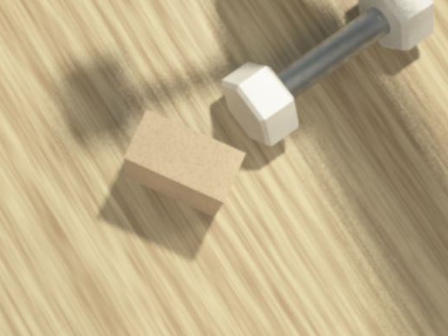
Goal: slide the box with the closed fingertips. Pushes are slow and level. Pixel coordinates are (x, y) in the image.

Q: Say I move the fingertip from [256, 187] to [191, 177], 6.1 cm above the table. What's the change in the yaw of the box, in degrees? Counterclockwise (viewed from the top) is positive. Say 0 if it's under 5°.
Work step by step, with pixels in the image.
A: In the image, it goes mostly left.
The center of mass is at [181, 165]. Projected to the push's height, it's at [184, 156].
The push's line passes below the center of mass.
Pushing left, below the center of mass, turns it clockwise.
Answer: -13
